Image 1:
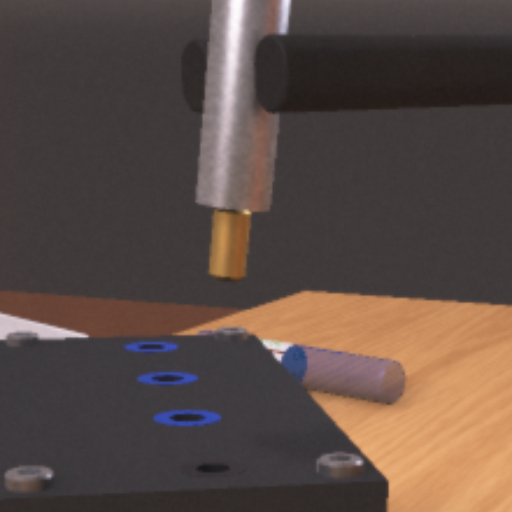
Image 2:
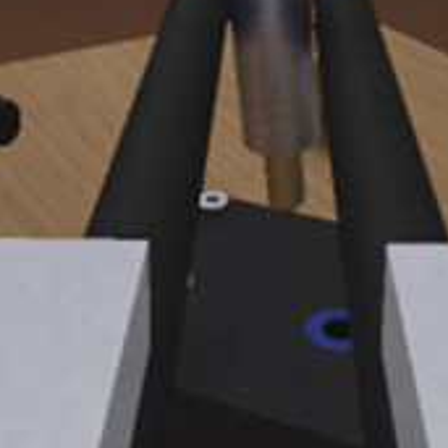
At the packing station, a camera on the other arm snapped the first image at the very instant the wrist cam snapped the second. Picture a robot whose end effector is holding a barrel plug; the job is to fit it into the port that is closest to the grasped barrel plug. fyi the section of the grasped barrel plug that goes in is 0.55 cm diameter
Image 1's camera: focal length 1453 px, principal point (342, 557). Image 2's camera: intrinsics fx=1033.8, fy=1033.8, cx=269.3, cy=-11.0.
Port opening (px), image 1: (187, 417)
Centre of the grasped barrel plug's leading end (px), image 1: (226, 279)
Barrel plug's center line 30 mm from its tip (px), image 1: (245, 71)
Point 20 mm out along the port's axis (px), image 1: (184, 291)
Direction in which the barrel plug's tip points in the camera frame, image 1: [-0.12, 0.94, 0.33]
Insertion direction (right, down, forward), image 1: [-0.01, 0.95, 0.32]
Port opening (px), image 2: (340, 329)
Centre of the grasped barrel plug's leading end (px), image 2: (287, 204)
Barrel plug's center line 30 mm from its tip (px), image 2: (270, 12)
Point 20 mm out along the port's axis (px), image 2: (342, 211)
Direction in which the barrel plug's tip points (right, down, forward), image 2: [0.08, 0.93, 0.35]
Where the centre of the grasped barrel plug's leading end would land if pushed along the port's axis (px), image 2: (287, 339)
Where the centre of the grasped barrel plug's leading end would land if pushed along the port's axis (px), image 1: (228, 425)

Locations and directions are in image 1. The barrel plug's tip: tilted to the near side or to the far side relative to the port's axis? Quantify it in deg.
Far side, 1°

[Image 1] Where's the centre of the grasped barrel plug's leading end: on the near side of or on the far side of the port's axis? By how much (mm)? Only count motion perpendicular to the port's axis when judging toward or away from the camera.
Near side, 6 mm

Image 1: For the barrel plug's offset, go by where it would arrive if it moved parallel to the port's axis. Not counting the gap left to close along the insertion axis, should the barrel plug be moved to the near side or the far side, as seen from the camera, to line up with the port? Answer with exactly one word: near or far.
far

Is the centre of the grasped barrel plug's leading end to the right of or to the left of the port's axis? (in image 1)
Right

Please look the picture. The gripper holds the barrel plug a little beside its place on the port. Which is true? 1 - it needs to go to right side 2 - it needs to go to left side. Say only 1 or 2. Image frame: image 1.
2

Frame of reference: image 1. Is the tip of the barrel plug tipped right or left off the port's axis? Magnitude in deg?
Left, 6°

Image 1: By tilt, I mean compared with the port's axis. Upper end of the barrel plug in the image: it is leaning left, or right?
right
